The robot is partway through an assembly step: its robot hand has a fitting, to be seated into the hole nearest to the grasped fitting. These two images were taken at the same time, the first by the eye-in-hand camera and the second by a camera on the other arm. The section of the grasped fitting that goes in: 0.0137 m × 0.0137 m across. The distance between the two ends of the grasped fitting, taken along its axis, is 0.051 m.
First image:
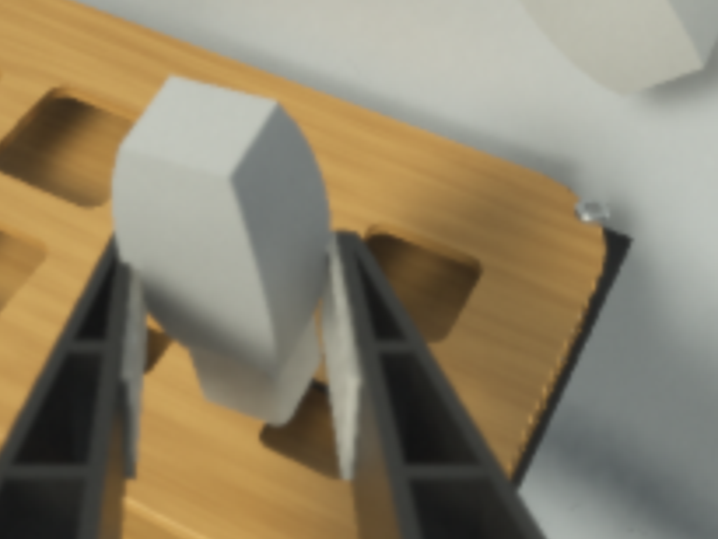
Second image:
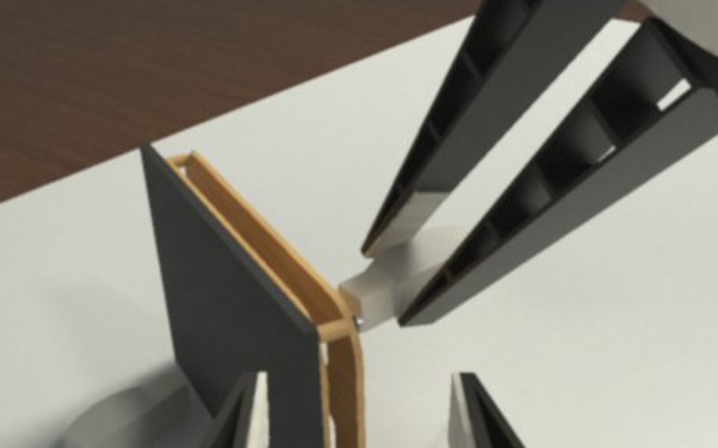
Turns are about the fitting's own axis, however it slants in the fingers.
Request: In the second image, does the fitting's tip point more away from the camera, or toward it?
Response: toward
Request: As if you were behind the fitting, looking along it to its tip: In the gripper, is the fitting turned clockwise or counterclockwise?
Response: clockwise
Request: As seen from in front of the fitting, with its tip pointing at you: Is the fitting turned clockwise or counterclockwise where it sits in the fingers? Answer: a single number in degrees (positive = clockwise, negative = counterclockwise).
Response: -28
